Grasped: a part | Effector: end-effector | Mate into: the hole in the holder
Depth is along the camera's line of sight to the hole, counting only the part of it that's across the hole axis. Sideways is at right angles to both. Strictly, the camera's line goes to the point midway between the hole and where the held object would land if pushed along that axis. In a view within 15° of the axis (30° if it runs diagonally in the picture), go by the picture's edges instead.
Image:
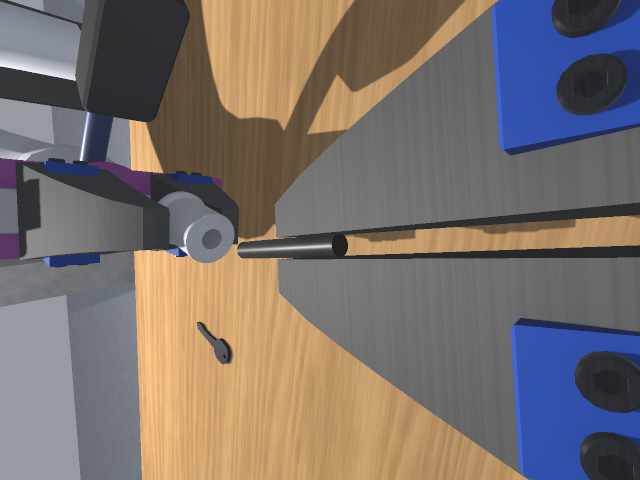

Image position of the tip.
(244, 250)

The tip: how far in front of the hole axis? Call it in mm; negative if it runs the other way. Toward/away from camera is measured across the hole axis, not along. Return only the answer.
-5.0

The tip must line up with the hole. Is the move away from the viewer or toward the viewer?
toward

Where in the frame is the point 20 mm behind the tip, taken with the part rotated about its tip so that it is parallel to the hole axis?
(283, 274)

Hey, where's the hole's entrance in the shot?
(212, 239)

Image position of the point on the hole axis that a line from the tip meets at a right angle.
(229, 250)

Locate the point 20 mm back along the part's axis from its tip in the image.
(281, 248)

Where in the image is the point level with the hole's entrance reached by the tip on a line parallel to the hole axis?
(227, 239)

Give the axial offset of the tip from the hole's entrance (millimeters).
10.7 mm

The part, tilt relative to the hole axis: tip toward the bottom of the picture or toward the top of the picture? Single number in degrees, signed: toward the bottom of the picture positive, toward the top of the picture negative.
16.9

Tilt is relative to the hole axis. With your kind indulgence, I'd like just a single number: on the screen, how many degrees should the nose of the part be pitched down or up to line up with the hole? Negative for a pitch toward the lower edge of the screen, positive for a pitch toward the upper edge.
+16.9°

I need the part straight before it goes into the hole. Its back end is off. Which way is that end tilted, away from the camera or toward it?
Toward the camera.

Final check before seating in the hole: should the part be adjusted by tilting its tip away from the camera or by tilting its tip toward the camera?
It should be adjusted by tilting its tip 14.5° toward the camera.

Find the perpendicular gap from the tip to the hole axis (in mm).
5.7 mm
